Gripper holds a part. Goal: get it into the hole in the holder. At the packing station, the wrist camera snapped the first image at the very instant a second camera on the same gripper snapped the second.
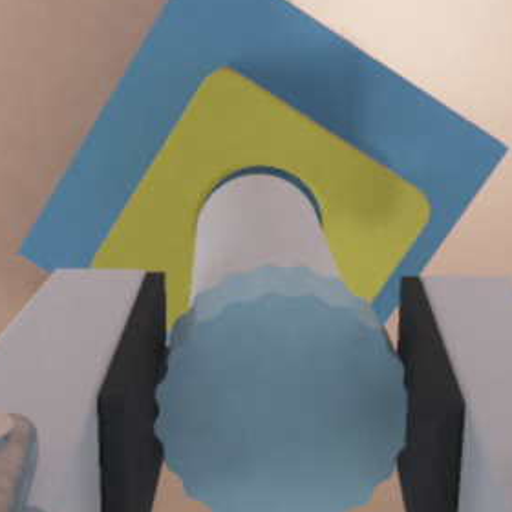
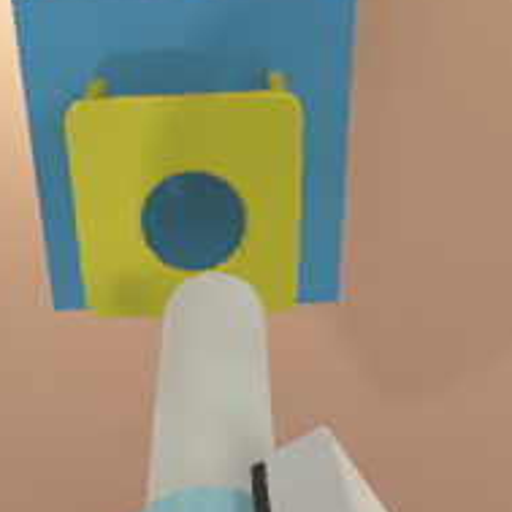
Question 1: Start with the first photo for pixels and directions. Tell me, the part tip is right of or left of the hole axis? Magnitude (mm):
Left, 0.4 mm
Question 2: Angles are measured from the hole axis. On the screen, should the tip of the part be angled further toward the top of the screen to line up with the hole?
Yes
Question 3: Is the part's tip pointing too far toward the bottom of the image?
Yes
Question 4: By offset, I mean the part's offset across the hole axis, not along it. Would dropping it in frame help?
Yes
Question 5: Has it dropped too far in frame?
No
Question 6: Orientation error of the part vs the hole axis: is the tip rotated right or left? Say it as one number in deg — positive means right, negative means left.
-2
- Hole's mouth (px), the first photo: [261, 227]
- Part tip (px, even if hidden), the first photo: [257, 233]
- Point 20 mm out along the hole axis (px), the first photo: [260, 258]
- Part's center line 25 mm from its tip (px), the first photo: [263, 276]
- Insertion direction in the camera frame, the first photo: [0.01, -0.29, 0.96]
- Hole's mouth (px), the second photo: [193, 226]
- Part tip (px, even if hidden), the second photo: [214, 315]
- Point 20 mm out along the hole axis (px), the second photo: [191, 265]
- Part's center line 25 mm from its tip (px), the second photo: [213, 391]
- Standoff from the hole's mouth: 30.2 mm
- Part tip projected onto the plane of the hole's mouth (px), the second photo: [213, 250]
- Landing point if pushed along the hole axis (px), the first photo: [258, 190]
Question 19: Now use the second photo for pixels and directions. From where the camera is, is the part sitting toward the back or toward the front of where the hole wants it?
back
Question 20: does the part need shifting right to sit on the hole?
no
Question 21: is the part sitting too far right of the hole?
yes
